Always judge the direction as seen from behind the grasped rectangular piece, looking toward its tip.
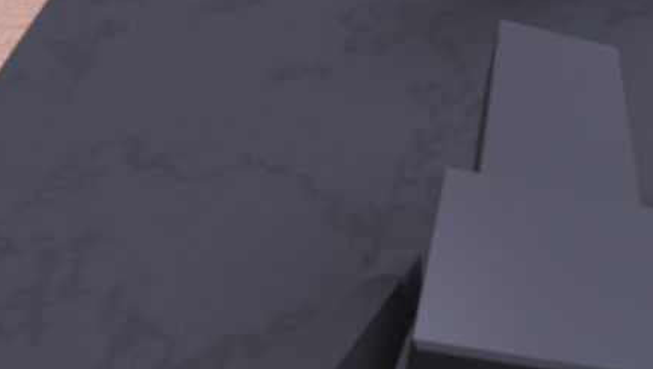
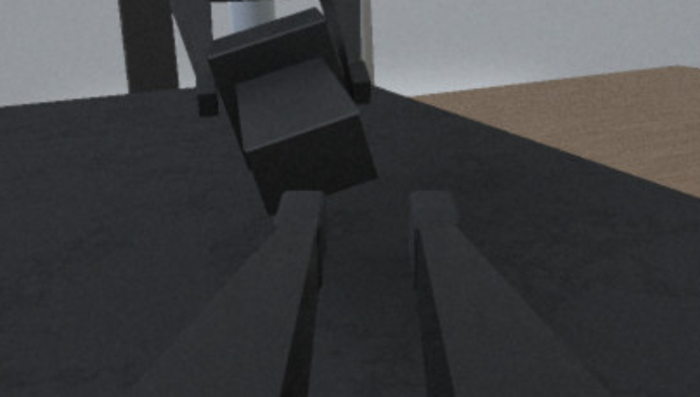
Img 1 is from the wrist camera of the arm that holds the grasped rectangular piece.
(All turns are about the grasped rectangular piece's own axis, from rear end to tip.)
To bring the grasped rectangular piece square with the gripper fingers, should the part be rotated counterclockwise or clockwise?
Counterclockwise
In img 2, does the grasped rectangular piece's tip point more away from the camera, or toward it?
Toward
